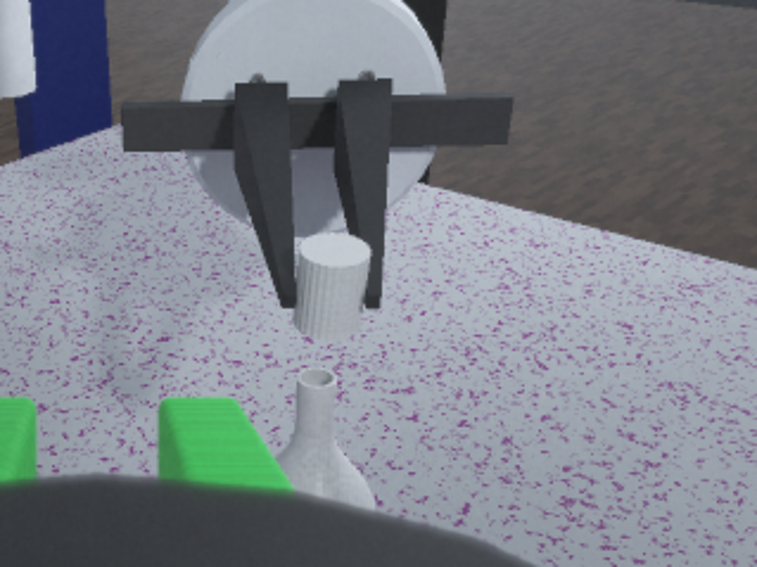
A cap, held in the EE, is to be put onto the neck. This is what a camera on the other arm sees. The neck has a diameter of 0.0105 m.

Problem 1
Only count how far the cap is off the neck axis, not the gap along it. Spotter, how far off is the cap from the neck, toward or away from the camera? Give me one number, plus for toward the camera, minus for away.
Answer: +25 mm
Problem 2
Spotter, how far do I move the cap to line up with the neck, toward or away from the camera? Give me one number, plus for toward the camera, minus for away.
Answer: -25 mm
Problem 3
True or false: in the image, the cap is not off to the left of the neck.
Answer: True
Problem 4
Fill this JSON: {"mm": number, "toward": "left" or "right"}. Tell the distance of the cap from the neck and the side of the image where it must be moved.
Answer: {"mm": 2, "toward": "left"}
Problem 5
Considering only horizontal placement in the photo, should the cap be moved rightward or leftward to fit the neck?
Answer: It should be moved leftward.
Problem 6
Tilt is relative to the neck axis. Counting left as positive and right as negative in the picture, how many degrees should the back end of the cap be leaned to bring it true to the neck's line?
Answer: 3°
